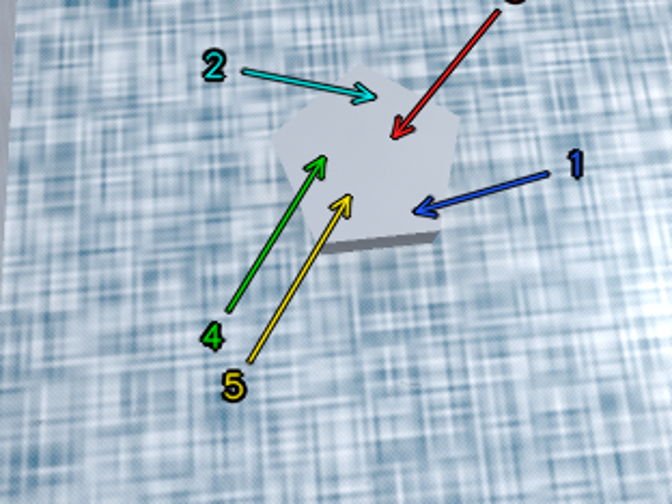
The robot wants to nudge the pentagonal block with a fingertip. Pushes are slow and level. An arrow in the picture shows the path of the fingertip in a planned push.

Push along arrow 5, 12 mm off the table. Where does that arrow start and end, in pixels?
From [249, 361] to [348, 197]

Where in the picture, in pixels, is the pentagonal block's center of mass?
[369, 166]

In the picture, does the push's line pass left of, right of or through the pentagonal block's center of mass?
Through it

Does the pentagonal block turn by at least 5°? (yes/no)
no
